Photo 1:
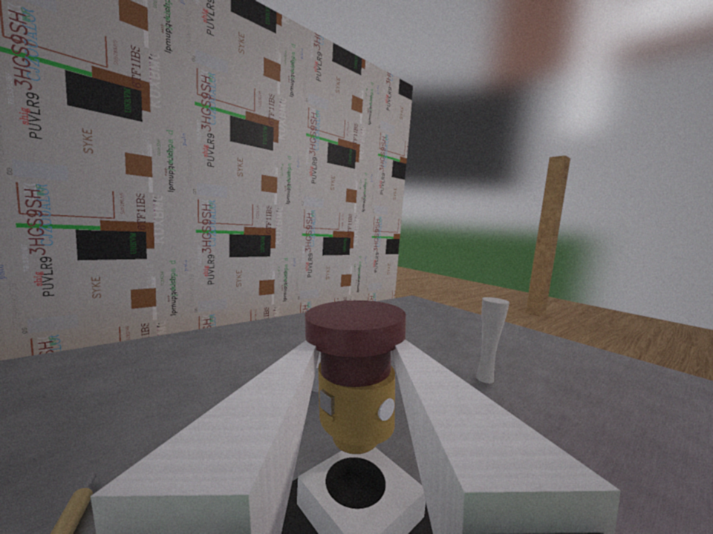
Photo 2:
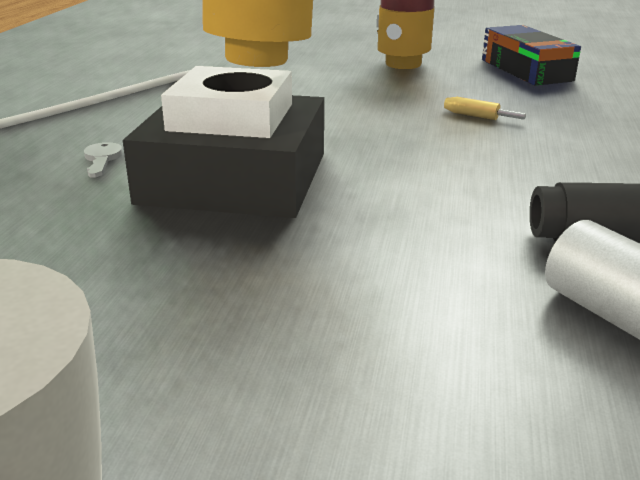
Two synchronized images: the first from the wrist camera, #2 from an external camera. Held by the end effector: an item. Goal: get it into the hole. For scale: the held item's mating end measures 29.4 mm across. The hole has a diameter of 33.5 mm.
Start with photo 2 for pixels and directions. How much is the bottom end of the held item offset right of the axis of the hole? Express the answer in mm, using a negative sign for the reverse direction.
9.5

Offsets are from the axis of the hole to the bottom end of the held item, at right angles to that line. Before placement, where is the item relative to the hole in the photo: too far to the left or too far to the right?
It's too far to the right.

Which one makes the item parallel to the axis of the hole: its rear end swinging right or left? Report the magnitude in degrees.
Left, 4 degrees

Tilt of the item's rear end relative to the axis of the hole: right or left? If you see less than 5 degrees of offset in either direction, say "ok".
ok

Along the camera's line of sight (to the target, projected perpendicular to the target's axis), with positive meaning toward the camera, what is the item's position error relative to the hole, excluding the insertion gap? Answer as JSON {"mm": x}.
{"mm": 13.8}

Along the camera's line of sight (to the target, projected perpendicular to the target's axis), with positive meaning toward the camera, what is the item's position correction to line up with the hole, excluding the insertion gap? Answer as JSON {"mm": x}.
{"mm": -13.8}
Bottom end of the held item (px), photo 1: [356, 437]
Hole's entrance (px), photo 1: [355, 480]
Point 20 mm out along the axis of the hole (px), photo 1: [358, 448]
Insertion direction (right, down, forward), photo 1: [-0.07, 0.99, 0.14]
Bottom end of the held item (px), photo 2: [256, 60]
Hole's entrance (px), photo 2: [237, 81]
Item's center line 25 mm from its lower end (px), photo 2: [257, 4]
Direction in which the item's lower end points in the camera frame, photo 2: [-0.06, 0.89, 0.44]
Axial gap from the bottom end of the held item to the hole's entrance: 14.1 mm
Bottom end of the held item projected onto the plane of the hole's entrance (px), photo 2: [257, 89]
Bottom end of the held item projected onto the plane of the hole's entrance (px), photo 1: [354, 457]
